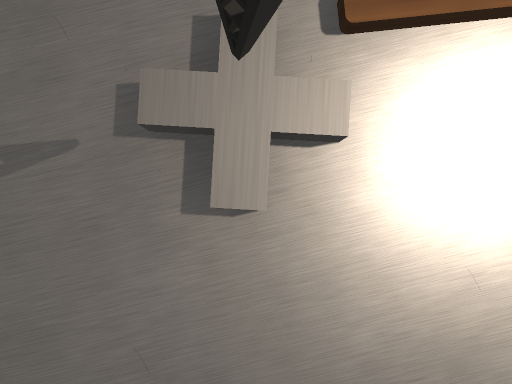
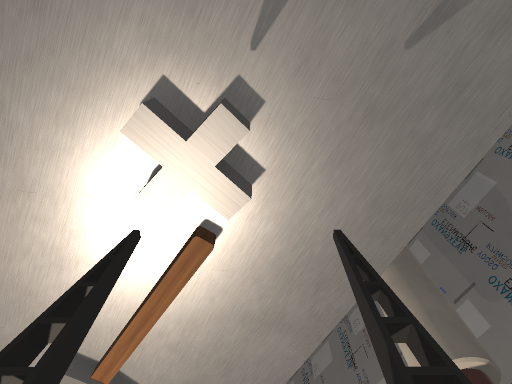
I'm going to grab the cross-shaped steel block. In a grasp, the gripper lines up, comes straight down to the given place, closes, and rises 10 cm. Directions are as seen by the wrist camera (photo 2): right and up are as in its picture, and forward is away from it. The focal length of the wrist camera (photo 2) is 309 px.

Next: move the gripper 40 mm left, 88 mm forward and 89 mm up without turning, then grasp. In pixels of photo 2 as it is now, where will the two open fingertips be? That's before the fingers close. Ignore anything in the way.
[130, 100] and [250, 99]

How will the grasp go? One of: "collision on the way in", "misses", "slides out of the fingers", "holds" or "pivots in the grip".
slides out of the fingers
